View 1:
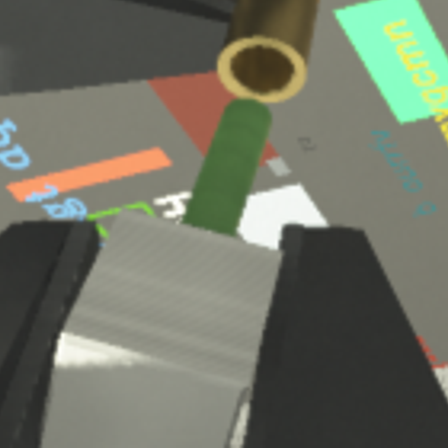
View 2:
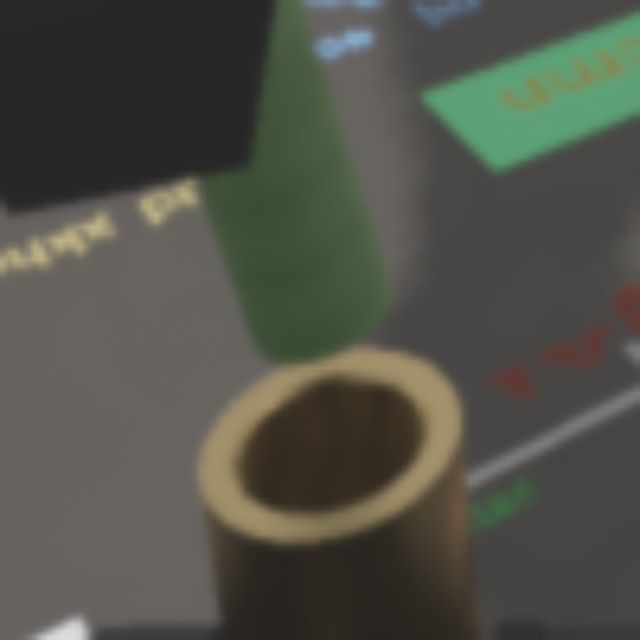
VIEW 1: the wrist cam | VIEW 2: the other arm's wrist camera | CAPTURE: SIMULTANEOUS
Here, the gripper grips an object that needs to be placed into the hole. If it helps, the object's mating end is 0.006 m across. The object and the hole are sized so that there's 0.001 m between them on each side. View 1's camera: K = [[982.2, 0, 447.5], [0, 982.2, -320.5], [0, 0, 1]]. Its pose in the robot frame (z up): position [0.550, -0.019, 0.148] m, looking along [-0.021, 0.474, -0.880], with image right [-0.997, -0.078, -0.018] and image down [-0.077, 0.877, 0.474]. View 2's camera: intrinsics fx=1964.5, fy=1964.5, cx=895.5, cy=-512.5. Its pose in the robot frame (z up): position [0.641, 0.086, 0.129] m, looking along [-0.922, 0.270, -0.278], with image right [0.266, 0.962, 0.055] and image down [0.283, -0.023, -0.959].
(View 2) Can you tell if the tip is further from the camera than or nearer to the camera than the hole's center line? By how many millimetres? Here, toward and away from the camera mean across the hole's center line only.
Nearer, 0.4 mm

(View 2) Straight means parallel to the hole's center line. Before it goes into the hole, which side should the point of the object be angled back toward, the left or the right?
It should be angled back toward the left.
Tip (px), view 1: [247, 118]
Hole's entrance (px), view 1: [261, 70]
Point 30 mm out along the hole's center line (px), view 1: [205, 308]
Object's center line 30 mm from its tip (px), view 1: [164, 350]
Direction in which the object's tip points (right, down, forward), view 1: [0.05, -0.26, 0.96]
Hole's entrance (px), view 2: [332, 439]
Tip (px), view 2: [321, 310]
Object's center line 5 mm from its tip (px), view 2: [291, 220]
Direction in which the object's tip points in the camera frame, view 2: [0.14, 0.91, 0.38]
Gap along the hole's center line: 7.2 mm
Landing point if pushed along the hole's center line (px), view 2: [337, 445]
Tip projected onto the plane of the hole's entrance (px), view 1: [258, 71]

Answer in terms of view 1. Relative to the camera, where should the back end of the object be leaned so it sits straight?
Away from the camera

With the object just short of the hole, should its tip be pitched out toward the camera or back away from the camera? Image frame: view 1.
Out toward the camera
